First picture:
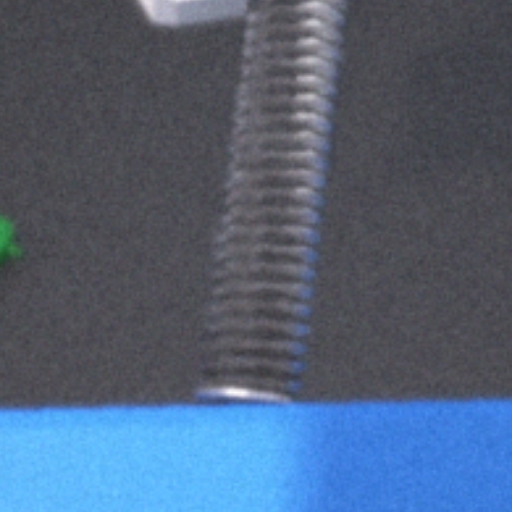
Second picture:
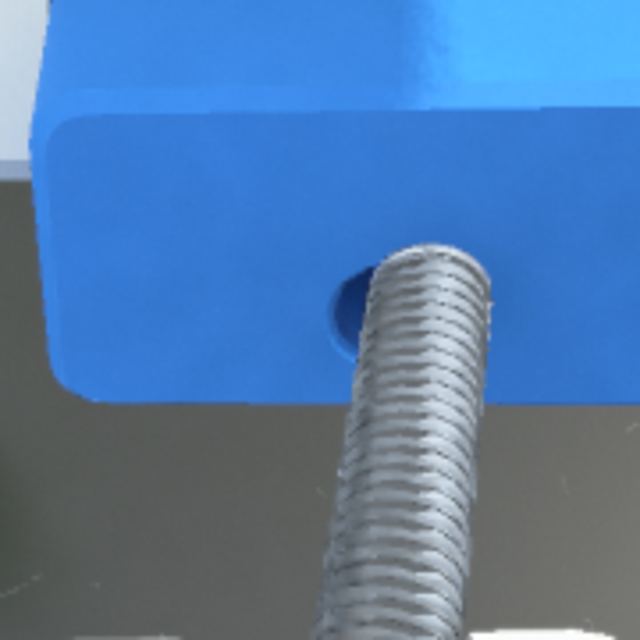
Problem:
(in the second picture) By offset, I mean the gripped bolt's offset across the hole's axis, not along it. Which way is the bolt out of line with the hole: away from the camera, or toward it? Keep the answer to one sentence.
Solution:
It is out of line toward the camera.
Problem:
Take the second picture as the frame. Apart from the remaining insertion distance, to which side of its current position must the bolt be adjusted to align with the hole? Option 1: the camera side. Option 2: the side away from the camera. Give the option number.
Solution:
2
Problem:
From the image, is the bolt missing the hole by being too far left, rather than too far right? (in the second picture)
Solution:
No
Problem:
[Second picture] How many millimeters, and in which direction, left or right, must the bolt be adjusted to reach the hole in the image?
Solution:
2.3 mm, left
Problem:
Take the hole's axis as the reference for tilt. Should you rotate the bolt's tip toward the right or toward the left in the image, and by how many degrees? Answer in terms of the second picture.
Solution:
Toward the left, 10°
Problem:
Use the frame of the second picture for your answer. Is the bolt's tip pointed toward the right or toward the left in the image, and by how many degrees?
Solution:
Toward the right, 10°
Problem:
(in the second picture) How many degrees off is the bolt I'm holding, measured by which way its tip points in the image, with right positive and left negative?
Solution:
10°
